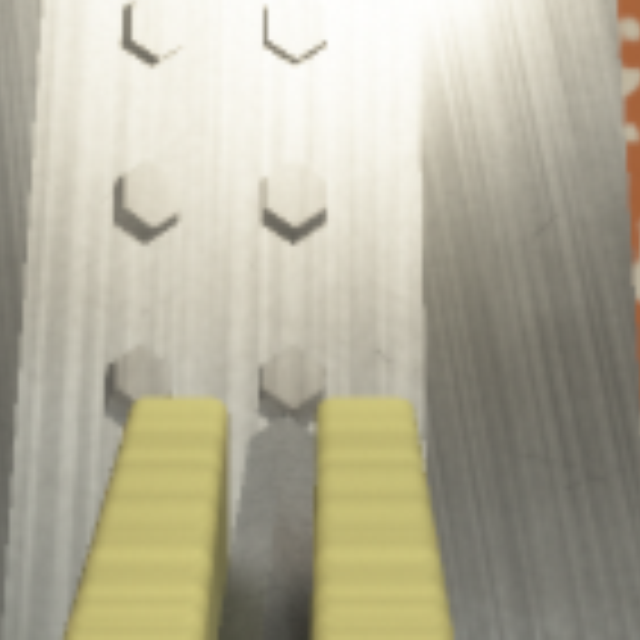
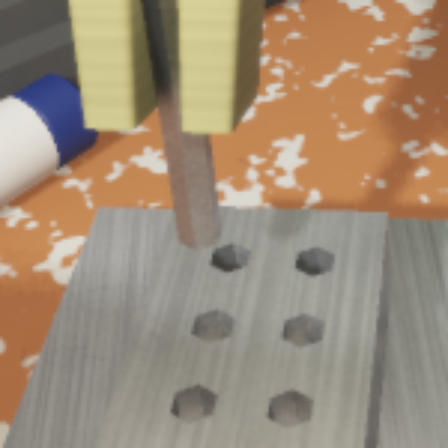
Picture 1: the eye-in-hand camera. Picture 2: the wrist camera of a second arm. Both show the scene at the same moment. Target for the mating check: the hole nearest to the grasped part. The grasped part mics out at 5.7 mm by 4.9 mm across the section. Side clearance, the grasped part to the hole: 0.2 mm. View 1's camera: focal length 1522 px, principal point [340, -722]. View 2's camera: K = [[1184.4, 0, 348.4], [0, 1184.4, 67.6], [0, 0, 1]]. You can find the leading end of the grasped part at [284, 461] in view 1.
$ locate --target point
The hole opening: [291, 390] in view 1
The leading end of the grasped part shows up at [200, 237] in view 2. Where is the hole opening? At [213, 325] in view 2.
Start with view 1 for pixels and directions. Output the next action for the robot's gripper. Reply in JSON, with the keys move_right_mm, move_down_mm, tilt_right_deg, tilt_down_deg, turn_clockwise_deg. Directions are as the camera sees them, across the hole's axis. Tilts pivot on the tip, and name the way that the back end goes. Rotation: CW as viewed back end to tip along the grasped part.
{"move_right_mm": 0.0, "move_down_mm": 0.0, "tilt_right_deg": 0, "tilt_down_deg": 0, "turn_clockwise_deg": 0}
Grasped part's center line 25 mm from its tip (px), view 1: [268, 628]
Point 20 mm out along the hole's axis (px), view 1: [282, 484]
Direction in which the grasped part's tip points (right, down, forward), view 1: [0.00, 0.36, 0.93]
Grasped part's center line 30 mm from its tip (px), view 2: [172, 37]
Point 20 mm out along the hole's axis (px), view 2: [197, 212]
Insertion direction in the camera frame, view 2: [0.03, 0.82, 0.57]
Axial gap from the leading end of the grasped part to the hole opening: 15.9 mm
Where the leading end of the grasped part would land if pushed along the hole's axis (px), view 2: [213, 325]
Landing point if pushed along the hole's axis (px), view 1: [291, 390]
